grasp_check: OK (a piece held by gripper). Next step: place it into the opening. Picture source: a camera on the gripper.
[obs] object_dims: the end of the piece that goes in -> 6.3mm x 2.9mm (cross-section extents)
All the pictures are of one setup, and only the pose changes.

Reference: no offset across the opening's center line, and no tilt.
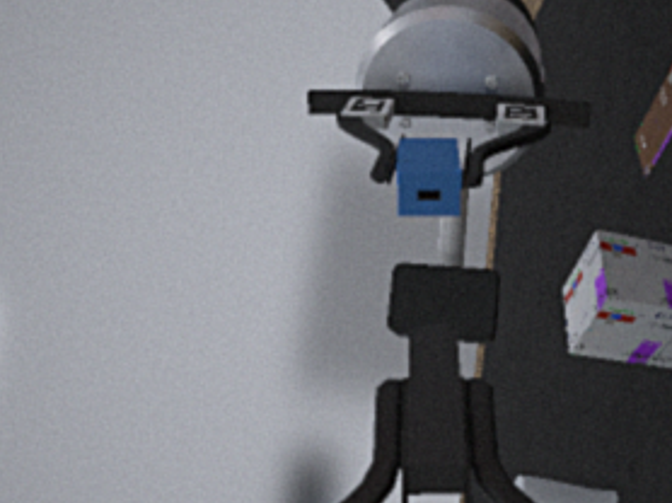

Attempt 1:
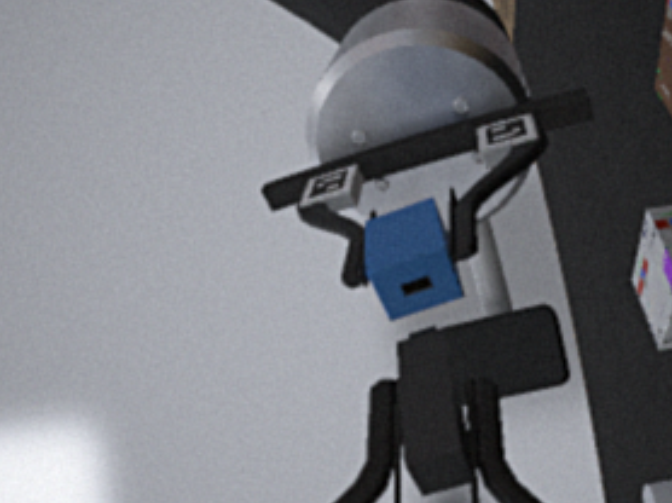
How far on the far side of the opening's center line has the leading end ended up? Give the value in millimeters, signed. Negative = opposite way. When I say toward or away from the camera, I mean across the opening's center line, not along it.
5.0
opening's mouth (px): (416, 286)
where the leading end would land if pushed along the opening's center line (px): (419, 303)

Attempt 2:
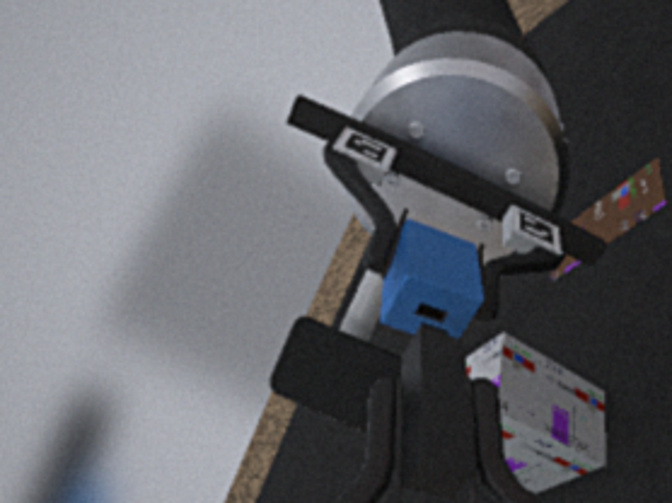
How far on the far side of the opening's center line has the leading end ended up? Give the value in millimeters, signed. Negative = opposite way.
0.0
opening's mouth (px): (431, 313)
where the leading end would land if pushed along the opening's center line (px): (431, 313)
